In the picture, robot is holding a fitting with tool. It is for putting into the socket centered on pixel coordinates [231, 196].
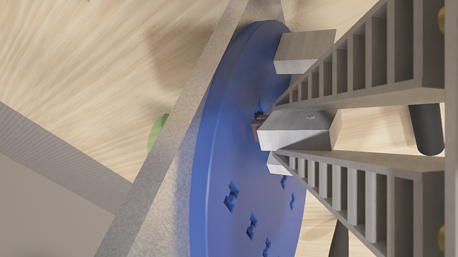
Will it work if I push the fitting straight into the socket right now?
No. Tilt the fitting's back end 3 deg down in the image and 5 deg away from the camera, pivoting on its leading end. Roll it 25 deg counterclockwise, as seen from its back end. Move the fitting 27 mm down in the image and 14 mm toward the camera. Then slide it straight in.
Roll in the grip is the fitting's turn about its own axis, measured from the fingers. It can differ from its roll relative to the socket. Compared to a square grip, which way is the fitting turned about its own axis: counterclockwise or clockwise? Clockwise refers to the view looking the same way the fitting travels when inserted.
counterclockwise
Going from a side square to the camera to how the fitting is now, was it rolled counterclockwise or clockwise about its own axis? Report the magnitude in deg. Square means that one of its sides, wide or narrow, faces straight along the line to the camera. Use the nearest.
counterclockwise, 26 deg
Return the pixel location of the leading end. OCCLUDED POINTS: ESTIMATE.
(256, 128)
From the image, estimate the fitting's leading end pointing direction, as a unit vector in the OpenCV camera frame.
[-0.86, 0.01, 0.52]
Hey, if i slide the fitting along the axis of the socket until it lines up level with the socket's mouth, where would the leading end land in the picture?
(252, 128)
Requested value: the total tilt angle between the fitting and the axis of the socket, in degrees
6 deg
